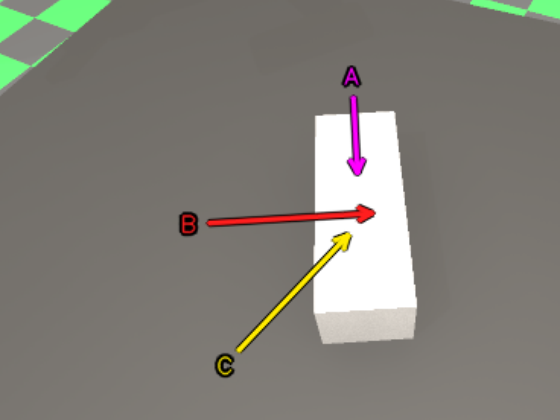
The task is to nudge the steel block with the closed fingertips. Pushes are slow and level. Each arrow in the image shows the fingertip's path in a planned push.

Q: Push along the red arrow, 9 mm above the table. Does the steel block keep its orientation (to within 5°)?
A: No.
